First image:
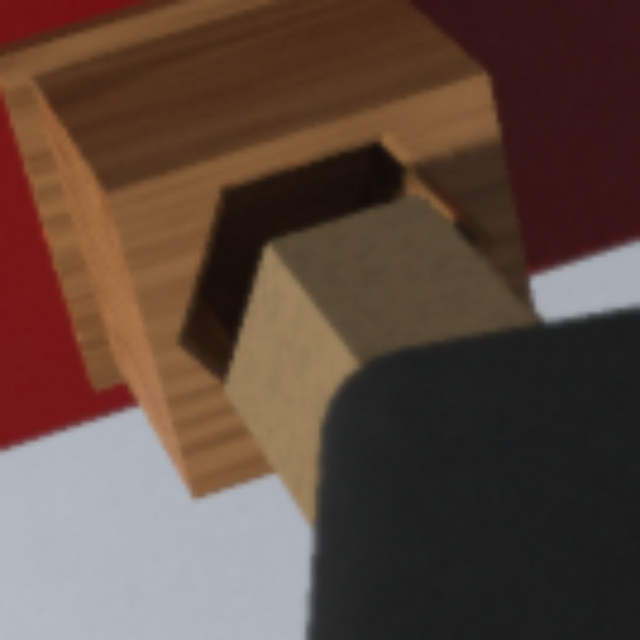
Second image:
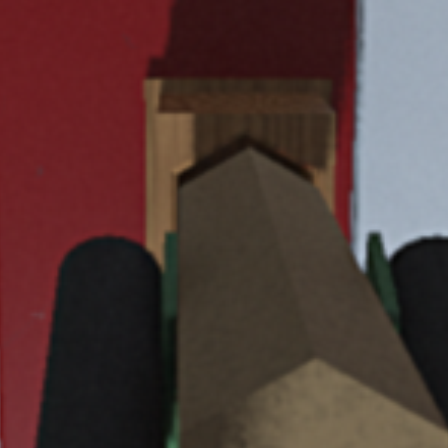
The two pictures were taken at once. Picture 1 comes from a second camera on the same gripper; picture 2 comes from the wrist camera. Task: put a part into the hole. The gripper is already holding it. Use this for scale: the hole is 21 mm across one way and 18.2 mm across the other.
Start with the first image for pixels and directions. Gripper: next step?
It's lined up and straight, so guide it straight in.
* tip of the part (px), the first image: (373, 341)
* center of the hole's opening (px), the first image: (337, 291)
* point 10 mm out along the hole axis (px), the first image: (381, 347)
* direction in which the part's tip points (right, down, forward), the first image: [-0.31, -0.47, 0.83]
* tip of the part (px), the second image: (248, 228)
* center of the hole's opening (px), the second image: (245, 214)
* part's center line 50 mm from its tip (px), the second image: (272, 333)
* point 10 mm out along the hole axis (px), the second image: (248, 229)
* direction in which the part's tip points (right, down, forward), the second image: [0.00, -0.26, 0.97]
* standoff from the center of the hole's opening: 8.7 mm
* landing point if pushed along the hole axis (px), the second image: (245, 215)
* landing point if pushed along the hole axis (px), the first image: (334, 292)
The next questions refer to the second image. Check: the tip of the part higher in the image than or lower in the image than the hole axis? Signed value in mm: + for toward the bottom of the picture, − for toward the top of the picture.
+0.2
